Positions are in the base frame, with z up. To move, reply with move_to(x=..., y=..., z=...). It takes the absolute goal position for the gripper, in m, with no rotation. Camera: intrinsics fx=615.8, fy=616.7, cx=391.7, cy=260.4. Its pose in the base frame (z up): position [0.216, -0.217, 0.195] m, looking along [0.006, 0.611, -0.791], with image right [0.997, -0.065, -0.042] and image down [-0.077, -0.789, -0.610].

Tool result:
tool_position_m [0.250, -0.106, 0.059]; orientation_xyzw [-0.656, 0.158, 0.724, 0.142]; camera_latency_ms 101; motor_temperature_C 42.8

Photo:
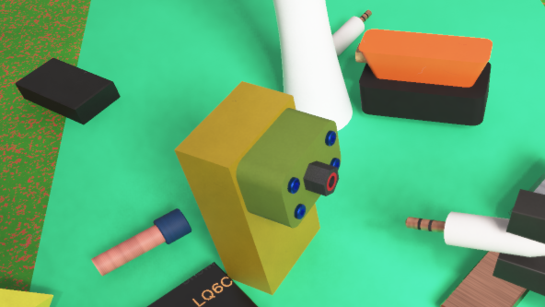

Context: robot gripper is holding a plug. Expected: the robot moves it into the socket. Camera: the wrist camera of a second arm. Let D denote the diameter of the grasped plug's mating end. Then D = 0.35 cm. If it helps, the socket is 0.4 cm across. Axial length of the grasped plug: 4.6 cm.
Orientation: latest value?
[-0.656, 0.158, 0.724, 0.142]
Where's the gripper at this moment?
[0.250, -0.106, 0.059]
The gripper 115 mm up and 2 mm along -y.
move_to(x=0.250, y=-0.108, z=0.174)
